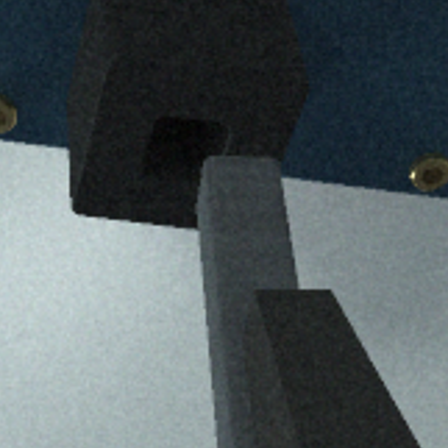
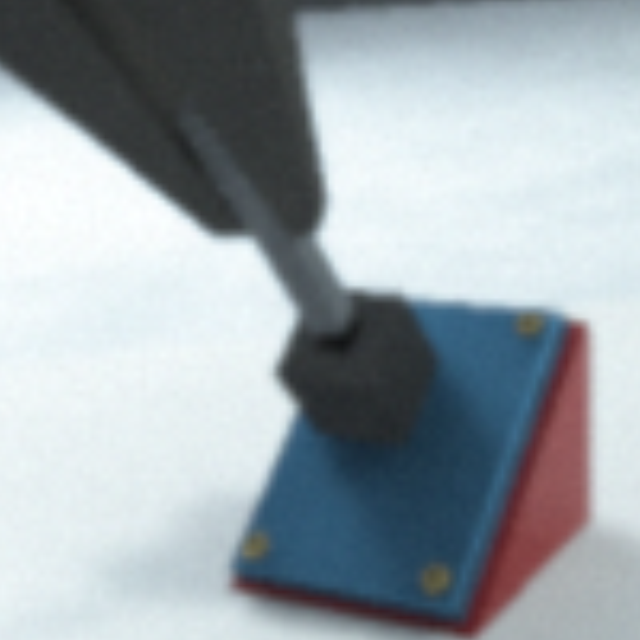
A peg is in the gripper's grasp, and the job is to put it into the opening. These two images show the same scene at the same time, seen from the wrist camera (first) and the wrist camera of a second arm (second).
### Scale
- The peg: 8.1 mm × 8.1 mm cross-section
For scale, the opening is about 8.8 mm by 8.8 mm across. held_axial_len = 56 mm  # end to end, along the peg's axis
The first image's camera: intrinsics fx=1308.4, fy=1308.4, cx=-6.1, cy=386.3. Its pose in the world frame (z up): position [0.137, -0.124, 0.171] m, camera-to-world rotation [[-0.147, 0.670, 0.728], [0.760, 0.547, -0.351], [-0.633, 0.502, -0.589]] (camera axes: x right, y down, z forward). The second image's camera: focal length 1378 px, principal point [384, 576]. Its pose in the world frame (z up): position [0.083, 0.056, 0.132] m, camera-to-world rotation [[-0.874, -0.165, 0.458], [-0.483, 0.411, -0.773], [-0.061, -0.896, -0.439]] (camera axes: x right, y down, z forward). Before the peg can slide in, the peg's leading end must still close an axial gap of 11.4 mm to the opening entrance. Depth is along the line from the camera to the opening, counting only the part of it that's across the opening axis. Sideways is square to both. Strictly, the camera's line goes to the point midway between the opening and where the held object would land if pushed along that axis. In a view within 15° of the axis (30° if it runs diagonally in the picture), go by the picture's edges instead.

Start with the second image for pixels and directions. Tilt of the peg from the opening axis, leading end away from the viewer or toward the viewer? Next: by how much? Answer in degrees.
1° toward

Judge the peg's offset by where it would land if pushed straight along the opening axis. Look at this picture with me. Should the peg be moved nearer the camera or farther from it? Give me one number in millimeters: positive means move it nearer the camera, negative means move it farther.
-5.9 mm

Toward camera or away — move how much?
5.9 mm away from the camera.

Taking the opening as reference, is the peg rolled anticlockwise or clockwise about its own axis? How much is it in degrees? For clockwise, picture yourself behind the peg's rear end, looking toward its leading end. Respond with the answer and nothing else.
8° anticlockwise

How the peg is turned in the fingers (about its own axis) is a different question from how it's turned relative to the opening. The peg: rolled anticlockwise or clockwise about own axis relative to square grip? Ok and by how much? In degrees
0°

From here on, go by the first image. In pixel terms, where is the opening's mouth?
[185, 152]

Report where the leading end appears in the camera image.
[236, 184]

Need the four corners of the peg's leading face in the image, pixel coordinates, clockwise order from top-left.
[204, 153], [280, 156], [267, 215], [194, 212]

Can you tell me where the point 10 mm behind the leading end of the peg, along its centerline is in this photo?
[244, 245]

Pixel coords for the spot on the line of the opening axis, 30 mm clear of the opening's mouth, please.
[210, 333]

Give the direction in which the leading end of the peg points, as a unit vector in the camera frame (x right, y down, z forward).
[0.05, -0.73, 0.68]

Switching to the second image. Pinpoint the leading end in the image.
[330, 317]

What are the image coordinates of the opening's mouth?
[338, 334]

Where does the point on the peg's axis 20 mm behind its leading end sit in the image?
[290, 248]

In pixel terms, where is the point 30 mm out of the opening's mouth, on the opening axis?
[276, 239]

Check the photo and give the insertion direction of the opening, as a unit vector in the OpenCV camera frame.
[0.35, 0.44, 0.83]

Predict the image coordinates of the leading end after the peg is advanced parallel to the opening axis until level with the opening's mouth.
[352, 351]

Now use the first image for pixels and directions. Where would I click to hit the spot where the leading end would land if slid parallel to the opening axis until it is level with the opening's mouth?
[225, 121]

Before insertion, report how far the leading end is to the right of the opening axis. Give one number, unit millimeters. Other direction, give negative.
5.1

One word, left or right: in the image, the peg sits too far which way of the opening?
right
